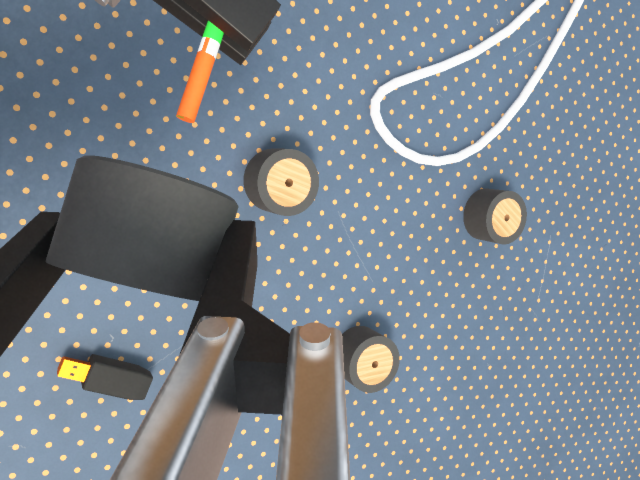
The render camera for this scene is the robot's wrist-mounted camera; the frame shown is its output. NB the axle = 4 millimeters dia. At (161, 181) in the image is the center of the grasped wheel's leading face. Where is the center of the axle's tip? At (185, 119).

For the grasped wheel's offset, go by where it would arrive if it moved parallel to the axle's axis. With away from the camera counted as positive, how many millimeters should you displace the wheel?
1.5 mm

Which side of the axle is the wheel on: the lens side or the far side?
the lens side

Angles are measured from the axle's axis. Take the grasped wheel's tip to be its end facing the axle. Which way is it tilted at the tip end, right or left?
left

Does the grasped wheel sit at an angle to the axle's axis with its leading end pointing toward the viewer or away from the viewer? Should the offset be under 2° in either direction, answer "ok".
ok
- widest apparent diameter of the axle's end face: 19 px
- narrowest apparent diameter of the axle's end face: 5 px
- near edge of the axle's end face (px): (185, 116)
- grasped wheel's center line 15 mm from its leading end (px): (141, 252)
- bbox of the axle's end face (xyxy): [176, 115, 194, 123]
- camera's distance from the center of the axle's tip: 12.8 cm
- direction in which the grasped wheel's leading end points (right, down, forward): [0.25, -0.96, 0.10]
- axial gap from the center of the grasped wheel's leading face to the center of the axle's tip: 14.4 mm
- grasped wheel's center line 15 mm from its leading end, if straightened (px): (138, 251)
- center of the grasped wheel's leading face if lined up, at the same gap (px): (163, 183)
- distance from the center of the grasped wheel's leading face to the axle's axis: 1.6 mm
